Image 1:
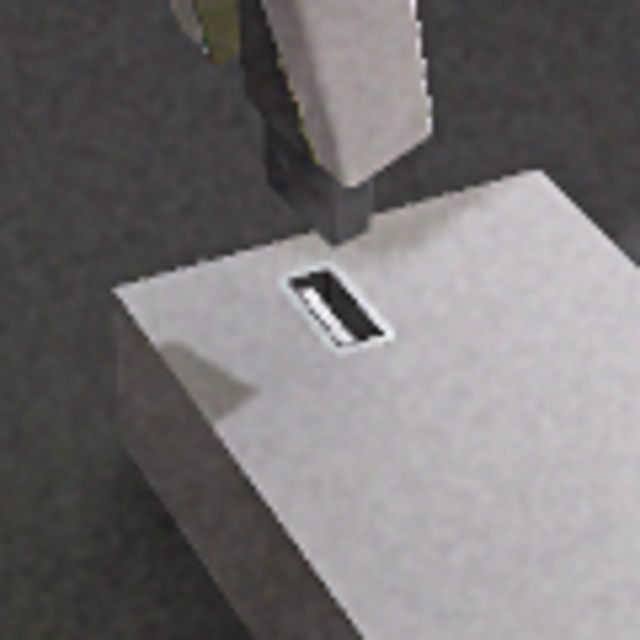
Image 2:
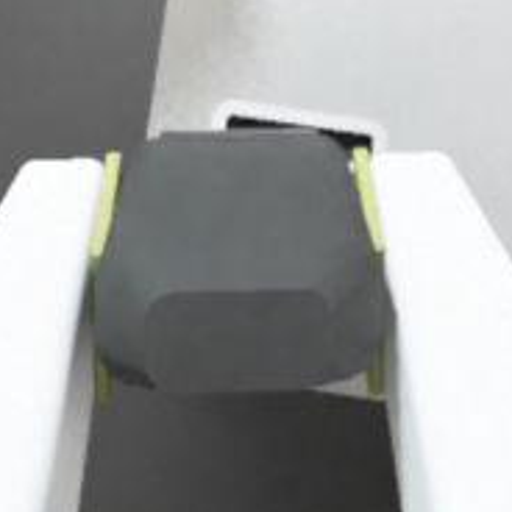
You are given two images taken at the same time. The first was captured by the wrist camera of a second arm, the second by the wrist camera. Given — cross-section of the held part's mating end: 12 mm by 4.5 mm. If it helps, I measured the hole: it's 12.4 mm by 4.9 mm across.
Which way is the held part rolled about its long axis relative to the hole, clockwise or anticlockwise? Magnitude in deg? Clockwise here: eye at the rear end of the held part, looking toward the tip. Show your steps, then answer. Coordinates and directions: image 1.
Across its tip, its midline runs from (298, 216) to (336, 197)
Matched to the hole, that would run from (297, 214) to (338, 199)
So it's rolled about 8° anticlockwise
So: 8 degrees anticlockwise

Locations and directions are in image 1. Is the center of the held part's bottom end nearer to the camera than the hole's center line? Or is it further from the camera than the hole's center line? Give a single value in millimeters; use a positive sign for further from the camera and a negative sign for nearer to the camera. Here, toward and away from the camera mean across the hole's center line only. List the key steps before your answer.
Tip at (317, 207), hole at (334, 307)
Gap along the axis ≈ 9.7 mm
Pushed straight in, it lands at (317, 286)
Its miss has a component of 20.6 px further from the camera
Scale that way ≈ 6.0 px/mm
Offset = 20.6 / 6.0 = 3.4 mm
So: +3.4

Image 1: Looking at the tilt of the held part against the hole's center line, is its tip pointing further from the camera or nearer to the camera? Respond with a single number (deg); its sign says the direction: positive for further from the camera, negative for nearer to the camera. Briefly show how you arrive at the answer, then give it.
If it were straight, the held part would be seen about 55° from end-on
It's seen about 47° from end-on
Its rear end leans 55 - 47 = 8° nearer to the camera, so its tip points further from the camera
So: +8

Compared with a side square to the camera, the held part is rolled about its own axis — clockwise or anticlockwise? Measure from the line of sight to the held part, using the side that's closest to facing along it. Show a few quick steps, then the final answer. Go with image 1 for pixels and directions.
Across its tip, its midline runs from (298, 216) to (336, 197)
Square to the camera, that would run from (294, 207) to (340, 206)
So it's rolled about 33° anticlockwise
So: anticlockwise

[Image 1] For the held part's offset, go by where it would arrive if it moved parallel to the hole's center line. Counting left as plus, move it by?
-1.7 mm
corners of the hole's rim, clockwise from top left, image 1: (285, 280), (329, 268), (385, 335), (340, 348)
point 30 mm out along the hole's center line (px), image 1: (336, 49)
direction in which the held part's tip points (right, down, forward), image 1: [0.02, 0.72, 0.69]
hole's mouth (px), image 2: (296, 153)
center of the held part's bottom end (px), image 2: (237, 158)
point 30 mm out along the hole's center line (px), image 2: (262, 195)
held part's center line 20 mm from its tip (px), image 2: (238, 219)
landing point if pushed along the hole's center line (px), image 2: (250, 146)
